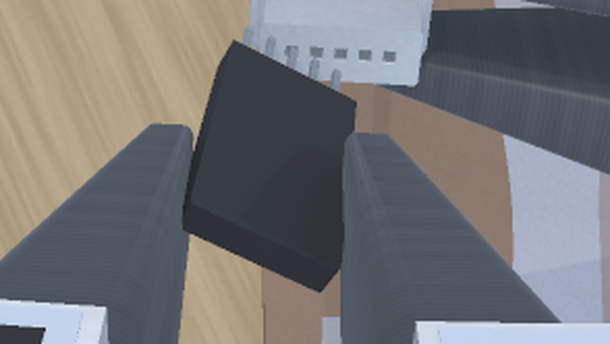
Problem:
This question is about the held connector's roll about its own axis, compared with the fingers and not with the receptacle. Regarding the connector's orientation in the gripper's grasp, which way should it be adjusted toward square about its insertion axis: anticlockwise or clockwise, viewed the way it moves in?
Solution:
Anticlockwise

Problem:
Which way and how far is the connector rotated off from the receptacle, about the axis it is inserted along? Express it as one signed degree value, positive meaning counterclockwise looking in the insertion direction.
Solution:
-25°

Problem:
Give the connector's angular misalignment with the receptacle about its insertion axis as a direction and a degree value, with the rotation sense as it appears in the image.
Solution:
clockwise 25 deg

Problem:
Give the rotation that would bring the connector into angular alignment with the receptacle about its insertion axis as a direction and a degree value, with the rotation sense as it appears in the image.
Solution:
anticlockwise 25 deg

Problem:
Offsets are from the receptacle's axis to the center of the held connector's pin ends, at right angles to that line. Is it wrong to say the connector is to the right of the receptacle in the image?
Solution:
Yes

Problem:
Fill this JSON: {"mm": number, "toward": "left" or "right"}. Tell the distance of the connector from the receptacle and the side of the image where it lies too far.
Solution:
{"mm": 5, "toward": "left"}

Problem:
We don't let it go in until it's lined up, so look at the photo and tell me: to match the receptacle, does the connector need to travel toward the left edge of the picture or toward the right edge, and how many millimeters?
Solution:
Toward the right edge, 5 mm

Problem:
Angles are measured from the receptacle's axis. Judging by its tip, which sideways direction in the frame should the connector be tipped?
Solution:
Left
